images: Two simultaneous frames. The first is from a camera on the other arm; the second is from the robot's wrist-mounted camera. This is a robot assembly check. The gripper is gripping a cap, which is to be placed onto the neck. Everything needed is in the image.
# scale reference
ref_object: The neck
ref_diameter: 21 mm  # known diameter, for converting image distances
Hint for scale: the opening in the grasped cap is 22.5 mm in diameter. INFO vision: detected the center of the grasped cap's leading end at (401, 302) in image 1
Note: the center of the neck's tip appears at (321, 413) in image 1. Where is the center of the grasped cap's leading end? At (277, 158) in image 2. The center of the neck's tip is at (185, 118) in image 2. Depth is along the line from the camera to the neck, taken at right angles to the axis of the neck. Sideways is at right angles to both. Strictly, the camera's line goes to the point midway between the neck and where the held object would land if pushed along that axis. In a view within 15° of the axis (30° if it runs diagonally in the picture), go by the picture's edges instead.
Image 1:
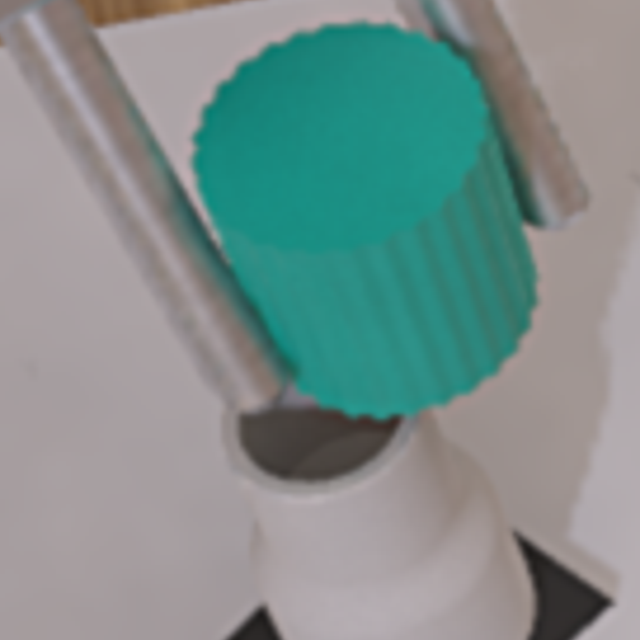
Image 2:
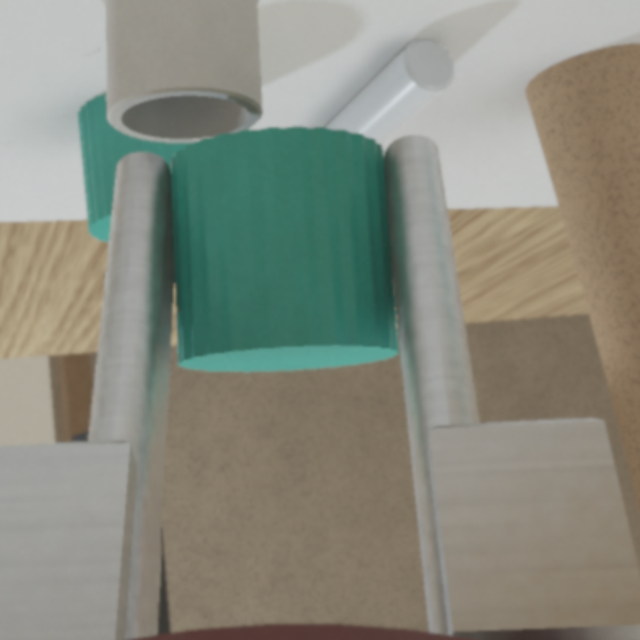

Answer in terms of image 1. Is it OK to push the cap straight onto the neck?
Not yet. Move the cap 11.6 mm to the left and 3.8 mm toward the viewer. Then push it straight on.
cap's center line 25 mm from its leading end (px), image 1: (341, 144)
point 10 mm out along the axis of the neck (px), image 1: (294, 353)
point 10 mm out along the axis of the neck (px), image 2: (187, 189)
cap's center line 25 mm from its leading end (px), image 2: (287, 348)
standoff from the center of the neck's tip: 6.9 mm
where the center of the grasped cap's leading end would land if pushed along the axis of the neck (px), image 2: (274, 109)
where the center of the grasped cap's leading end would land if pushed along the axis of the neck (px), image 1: (417, 344)
